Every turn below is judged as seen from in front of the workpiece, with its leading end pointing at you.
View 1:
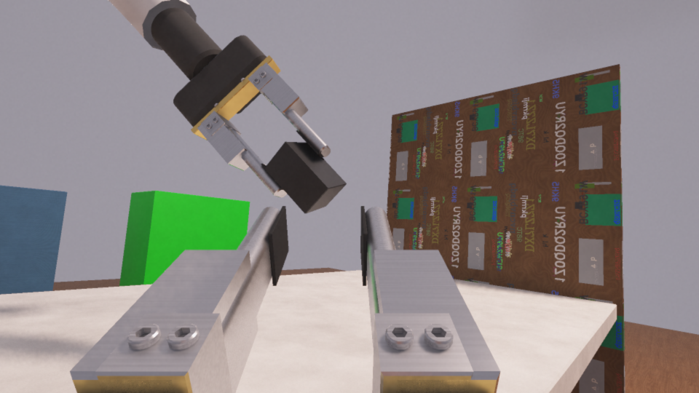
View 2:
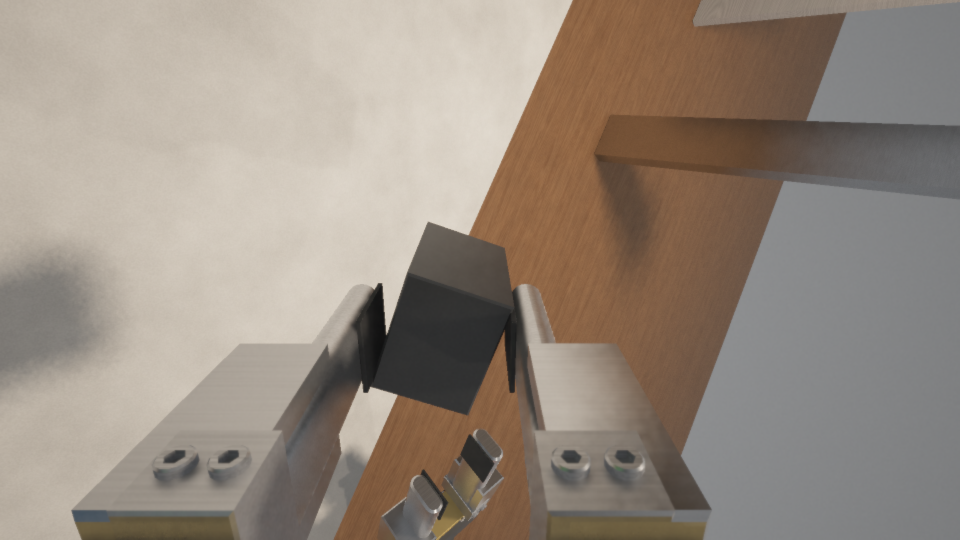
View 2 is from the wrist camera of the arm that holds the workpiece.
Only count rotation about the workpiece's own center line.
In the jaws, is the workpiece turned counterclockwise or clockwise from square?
counterclockwise

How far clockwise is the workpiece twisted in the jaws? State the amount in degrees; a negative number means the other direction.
-19.8
